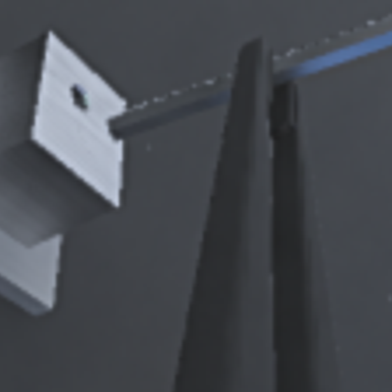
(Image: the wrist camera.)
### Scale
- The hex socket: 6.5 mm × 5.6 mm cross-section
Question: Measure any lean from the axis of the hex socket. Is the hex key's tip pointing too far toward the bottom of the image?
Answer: No

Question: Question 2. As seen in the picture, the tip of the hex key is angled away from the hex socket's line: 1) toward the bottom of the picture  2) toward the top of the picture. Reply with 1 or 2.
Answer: 2

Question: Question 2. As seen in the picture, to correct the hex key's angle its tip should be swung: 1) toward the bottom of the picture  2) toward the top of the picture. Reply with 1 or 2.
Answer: 1

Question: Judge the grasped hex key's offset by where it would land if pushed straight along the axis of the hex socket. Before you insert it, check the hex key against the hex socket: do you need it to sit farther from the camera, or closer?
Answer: Farther

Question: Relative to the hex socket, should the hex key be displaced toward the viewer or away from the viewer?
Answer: Away from the viewer

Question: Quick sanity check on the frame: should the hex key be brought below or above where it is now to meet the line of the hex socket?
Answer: Above

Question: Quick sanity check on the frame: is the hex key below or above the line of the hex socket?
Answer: Below

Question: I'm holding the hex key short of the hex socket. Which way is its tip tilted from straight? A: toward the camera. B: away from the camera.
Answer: A

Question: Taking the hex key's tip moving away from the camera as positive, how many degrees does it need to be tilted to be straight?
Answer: 4°
